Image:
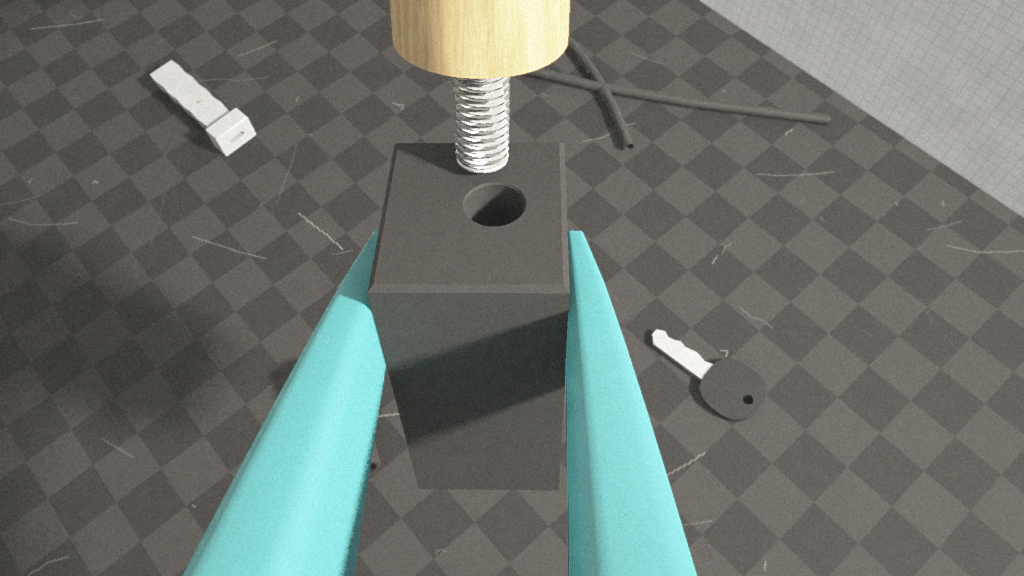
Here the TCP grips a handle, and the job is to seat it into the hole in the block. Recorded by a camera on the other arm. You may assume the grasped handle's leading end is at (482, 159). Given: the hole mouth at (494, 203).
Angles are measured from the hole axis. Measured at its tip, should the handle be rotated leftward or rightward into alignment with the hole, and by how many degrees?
Rightward, 3°
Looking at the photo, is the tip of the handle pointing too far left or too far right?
It's pointing too far left.
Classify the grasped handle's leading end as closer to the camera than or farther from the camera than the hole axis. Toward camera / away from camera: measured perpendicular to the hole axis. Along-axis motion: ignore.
farther
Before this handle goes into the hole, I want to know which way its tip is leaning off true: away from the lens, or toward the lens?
Toward the lens
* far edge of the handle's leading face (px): (481, 145)
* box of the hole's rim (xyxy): [464, 183, 524, 224]
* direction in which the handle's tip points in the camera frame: [-0.02, 0.72, 0.69]
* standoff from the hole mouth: 1.1 mm
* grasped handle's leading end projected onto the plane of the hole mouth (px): (482, 164)
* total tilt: 7°
